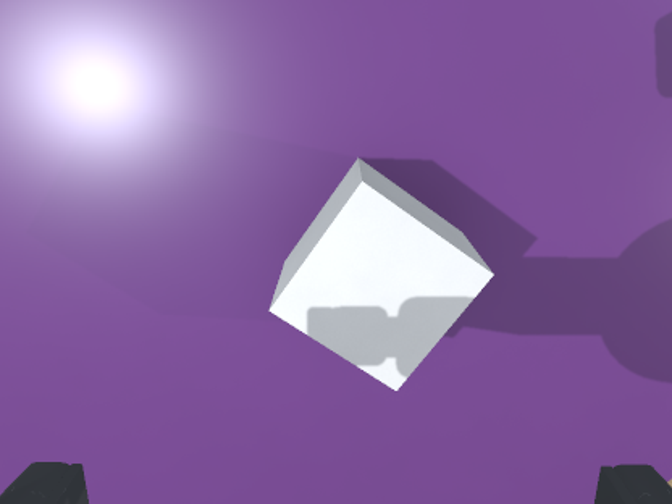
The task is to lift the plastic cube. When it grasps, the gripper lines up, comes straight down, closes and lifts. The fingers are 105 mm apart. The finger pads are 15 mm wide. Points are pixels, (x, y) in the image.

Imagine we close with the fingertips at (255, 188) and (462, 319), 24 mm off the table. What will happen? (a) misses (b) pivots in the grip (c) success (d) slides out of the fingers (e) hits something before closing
c
